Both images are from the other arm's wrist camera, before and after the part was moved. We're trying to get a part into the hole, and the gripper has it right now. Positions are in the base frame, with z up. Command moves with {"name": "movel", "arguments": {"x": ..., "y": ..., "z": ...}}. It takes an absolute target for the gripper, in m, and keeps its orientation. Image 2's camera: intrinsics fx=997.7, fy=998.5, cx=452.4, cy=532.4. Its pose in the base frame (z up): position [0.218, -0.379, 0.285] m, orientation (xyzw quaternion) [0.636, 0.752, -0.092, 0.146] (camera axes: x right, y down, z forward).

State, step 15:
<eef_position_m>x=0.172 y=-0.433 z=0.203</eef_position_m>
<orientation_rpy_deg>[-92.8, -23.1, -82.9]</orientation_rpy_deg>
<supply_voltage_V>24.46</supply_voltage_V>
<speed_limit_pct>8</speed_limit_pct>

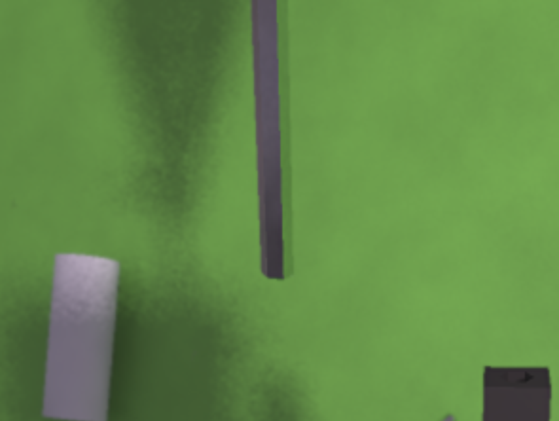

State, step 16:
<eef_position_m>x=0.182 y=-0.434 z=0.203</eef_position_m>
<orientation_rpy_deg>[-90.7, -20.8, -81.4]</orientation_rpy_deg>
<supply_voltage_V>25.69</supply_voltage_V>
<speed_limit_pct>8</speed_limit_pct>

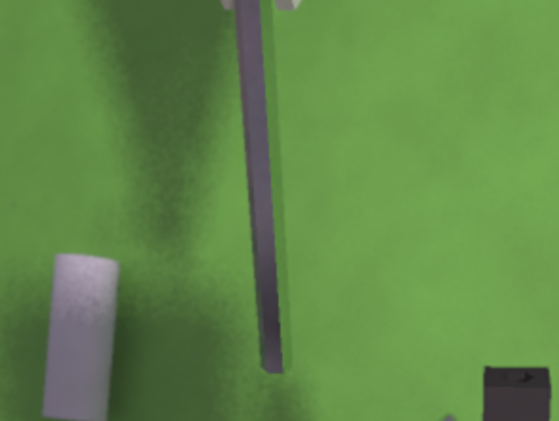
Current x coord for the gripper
0.182 m
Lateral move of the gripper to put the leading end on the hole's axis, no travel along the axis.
{"name": "movel", "arguments": {"x": 0.179, "y": -0.410, "z": 0.196}}
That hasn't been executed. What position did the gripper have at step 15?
x=0.172 y=-0.433 z=0.203
